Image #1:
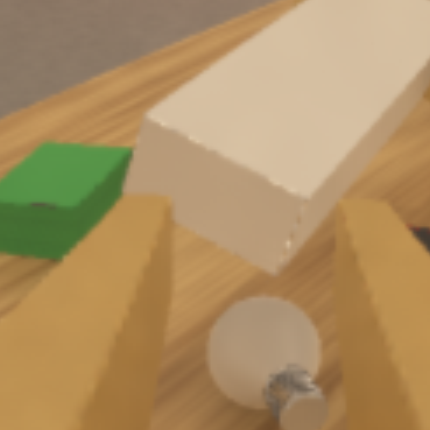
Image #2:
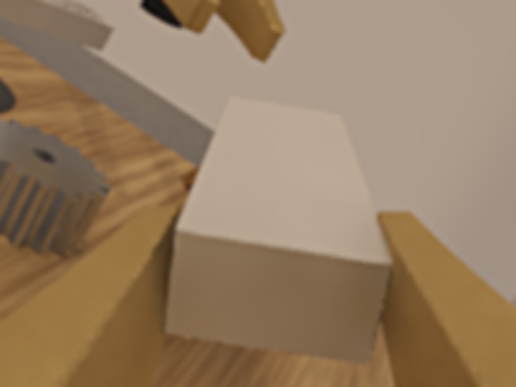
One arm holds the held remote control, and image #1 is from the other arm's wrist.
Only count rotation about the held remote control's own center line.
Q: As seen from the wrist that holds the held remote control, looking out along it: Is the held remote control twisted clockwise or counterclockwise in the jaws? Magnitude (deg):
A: clockwise, 8°
